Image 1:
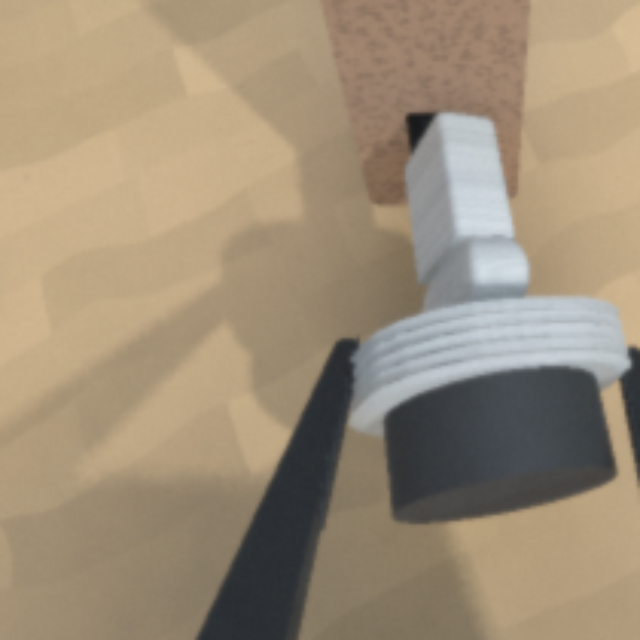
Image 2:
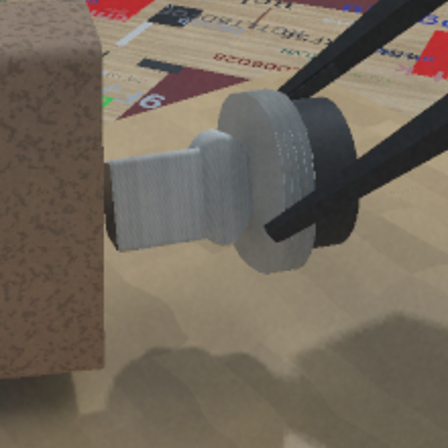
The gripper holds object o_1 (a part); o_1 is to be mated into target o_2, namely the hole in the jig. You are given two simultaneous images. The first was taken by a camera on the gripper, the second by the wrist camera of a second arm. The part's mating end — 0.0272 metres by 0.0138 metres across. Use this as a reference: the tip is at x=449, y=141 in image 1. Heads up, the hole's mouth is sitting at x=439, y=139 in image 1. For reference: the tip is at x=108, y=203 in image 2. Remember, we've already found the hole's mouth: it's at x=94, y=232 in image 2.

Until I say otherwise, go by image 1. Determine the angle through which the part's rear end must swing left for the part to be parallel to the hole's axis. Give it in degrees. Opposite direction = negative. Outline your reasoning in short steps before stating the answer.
Tip at x=449, y=141
50 mm back along its center line: x=486, y=382
If it were straight, that would be at x=455, y=385
The difference has a component of 30.8 px right
At about 5.3 px/mm, that's 30.8 / 5.3 = 5.8 mm
Its rear end leans asin(5.8 / 50) = 7° that way, so its tip points left
Answer: +7
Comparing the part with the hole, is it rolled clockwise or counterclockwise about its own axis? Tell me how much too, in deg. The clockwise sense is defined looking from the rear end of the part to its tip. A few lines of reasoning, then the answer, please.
Across its tip, its midline runs from x=420, y=140 to x=476, y=141
Matched to the hole, that would run from x=419, y=145 to x=478, y=137
So it's rolled about 20° clockwise
Answer: clockwise, 20 degrees
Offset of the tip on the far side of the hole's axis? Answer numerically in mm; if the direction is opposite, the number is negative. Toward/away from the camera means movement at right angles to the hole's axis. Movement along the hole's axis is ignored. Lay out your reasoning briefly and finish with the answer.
Image 1: tip at x=449, y=141, hole at x=439, y=139
Image 2: tip at x=108, y=203, hole at x=94, y=232
Let g be the gap along the axis, d the offset away from image 1's camera, and s the offset to the right in image 1
s ≈ 2.0 mm
In image 1 it looks 0.4 mm out along the axis: 0.9 g + 0.43 d = 0.4
In image 2 it looks -8.1 mm across the axis (down is positive): 0.84 d - 0.54 s = -8.1
Solving: g = 4.4 mm, d = -8.4 mm
Answer: -8.4
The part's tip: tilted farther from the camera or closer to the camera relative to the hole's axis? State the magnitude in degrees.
0 degrees
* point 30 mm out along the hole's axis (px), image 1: x=442, y=270
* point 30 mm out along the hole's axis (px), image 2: x=194, y=224
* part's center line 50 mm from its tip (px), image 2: x=268, y=179
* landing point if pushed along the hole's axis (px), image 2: x=93, y=204
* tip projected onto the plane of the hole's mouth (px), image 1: x=448, y=122
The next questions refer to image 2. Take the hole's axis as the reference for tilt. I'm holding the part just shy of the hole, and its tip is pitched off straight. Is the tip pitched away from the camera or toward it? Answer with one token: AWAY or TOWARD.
TOWARD
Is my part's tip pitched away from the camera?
No.
